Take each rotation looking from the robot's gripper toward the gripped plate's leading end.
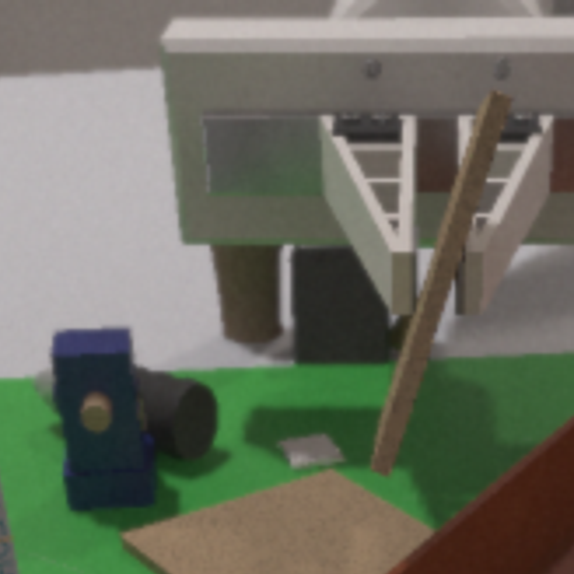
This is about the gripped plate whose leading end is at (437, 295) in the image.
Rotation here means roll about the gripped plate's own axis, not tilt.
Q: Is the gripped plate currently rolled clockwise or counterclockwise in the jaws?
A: Counterclockwise
